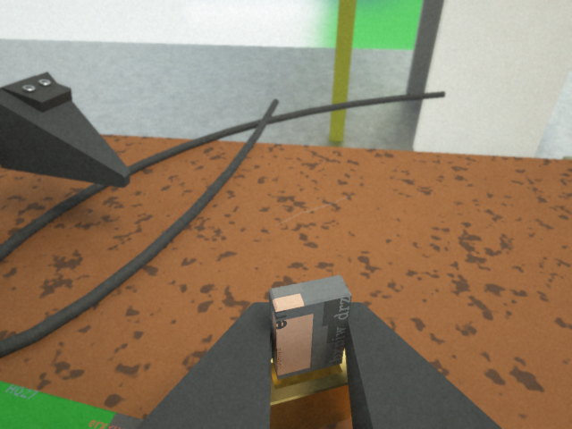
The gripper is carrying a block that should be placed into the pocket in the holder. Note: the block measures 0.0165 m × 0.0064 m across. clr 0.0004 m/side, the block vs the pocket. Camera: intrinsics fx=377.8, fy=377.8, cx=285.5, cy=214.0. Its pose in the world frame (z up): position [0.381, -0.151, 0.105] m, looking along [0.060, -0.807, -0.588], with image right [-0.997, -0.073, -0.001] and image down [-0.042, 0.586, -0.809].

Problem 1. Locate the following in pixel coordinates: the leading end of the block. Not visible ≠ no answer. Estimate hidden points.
(306, 361)
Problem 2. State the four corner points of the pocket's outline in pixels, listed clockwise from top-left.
(268, 363), (332, 347), (342, 372), (275, 389)
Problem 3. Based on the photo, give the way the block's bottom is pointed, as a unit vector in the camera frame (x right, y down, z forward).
[0.00, 0.81, 0.58]
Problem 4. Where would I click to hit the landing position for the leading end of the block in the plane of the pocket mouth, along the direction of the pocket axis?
(306, 363)
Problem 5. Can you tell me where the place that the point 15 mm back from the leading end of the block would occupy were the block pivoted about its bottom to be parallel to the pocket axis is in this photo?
(308, 323)
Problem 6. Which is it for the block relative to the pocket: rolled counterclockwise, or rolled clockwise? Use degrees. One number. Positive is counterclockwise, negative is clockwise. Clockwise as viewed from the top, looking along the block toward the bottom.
0.0
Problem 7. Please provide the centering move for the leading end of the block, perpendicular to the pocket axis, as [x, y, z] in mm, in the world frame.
[0.2, 1.1, 0.0]
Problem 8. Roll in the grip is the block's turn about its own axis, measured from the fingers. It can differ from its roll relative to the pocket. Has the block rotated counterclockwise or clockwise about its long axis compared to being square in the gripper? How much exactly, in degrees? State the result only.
15.1° counterclockwise
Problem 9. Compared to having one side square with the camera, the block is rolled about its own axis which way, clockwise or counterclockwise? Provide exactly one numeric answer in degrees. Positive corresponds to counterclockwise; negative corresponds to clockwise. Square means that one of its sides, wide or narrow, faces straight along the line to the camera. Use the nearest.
20.2
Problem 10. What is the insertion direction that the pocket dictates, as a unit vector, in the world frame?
[0.00, 0.00, -1.00]
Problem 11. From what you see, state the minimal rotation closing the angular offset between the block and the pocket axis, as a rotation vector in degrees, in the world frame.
[0, 0, 0]
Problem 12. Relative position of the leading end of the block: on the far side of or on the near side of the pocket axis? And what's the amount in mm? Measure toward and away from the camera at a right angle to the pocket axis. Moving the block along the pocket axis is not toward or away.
1.1 mm to the far side
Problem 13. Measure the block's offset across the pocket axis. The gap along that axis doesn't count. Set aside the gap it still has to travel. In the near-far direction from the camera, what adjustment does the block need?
Move it nearer the camera.
